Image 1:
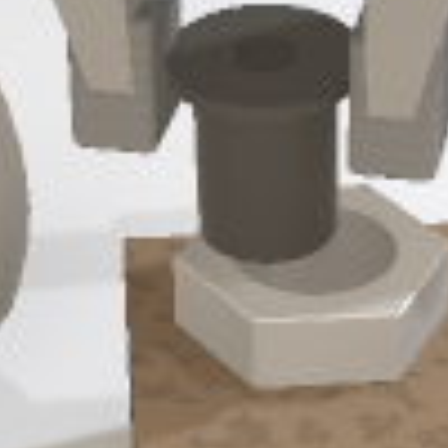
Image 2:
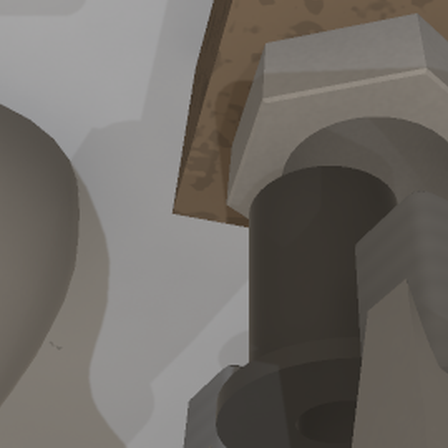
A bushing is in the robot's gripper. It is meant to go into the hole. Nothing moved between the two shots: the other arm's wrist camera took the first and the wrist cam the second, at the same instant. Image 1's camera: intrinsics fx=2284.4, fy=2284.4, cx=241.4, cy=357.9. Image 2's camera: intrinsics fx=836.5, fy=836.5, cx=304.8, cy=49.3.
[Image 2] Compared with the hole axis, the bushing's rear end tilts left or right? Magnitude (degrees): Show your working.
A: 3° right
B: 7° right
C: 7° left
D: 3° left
Leading end at (323, 215)
20 mm back along its center line: (337, 372)
If it were straight, that would be at (327, 368)
The difference has a component of 9.5 px right
At about 9.8 px/mm, that's 9.5 / 9.8 = 1.0 mm
Its rear end leans asin(1.0 / 20) = 3° that way, so its leading end points left
So: A

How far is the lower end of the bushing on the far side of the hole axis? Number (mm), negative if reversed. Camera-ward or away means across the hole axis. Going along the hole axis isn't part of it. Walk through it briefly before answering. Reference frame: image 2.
Image 2: leading end at (323, 215), hole at (371, 182)
Image 1: leading end at (268, 222), hole at (314, 248)
Let g be the gap along the axis, d the offset away from image 2's camera, and s the offset to the right in image 2
s ≈ -5.9 mm
In image 2 it looks 3.5 mm out along the axis: 0.74 g + 0.67 d + 0.03 s = 3.5
In image 1 it looks 3.4 mm out along the axis: 0.84 g - 0.23 d - 0.48 s = 3.4
Solving: g = 1.7 mm, d = 3.6 mm
So: 3.6

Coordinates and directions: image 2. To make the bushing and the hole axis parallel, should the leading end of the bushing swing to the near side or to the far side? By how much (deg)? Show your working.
Leading end at (323, 215)
20 mm back along its center line: (337, 372)
If it were straight, that would be at (327, 368)
The difference has a component of 4.3 px to the far side
At about 5.32 px/mm, that's 4.3 / 5.32 = 0.8 mm
Its rear end leans asin(0.8 / 20) = 2° that way, so its leading end points to the near side
So: far side, 2°
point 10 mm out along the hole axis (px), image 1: (314, 181)
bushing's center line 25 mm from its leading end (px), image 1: (264, 55)
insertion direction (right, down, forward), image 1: [0.01, 0.82, 0.58]
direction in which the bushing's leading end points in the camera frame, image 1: [0.03, 0.78, 0.62]
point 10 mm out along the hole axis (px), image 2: (377, 250)
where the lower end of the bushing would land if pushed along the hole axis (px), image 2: (323, 205)
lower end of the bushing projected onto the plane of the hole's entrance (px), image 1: (268, 232)

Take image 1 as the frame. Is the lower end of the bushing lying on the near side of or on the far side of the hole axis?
far side
